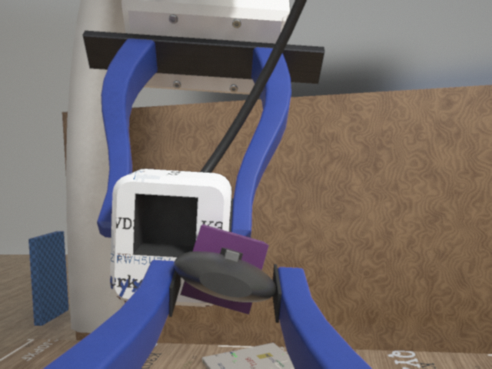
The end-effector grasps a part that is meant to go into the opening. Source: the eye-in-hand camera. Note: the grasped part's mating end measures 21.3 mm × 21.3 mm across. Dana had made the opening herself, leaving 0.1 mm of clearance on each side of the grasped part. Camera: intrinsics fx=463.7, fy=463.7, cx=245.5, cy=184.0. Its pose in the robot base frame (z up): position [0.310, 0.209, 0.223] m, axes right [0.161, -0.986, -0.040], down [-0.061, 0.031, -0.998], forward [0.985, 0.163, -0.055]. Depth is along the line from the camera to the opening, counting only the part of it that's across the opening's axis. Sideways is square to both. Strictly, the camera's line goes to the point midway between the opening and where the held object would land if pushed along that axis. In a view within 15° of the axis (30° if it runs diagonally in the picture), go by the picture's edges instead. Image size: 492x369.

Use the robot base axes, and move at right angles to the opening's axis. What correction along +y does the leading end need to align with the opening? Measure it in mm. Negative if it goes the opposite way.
19.4
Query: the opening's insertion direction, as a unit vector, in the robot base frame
[0.98, 0.17, 0.07]
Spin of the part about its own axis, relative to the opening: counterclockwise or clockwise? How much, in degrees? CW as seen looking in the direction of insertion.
13 deg clockwise
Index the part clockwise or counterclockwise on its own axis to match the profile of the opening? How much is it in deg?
13 deg counterclockwise
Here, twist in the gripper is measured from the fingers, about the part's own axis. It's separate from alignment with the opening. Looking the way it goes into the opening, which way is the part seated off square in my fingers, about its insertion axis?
Clockwise
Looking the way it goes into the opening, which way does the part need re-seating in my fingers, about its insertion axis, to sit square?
Counterclockwise
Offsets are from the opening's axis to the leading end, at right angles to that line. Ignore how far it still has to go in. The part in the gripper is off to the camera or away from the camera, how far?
Away from the camera, 3.8 mm.
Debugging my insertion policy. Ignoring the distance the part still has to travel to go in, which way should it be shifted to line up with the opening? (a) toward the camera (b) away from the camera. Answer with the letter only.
a
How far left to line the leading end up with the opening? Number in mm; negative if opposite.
23.3
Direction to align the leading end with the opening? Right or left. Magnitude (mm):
23.3 mm left
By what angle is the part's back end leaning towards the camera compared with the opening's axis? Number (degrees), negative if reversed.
11
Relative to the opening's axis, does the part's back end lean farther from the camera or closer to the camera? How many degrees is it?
11 deg closer
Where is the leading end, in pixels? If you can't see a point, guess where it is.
(224, 263)
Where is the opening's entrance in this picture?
(165, 226)
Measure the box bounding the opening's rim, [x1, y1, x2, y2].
[132, 193, 198, 258]
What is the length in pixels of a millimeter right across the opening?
2.9
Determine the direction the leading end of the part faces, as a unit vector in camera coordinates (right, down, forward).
[-0.05, 0.06, 1.00]
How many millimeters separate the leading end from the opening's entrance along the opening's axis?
3.8 mm
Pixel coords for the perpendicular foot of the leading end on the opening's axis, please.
(163, 228)
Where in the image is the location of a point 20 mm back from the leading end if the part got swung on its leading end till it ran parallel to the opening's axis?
(222, 282)
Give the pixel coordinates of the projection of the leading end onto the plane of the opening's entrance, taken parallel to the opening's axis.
(224, 259)
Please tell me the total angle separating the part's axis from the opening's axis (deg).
11
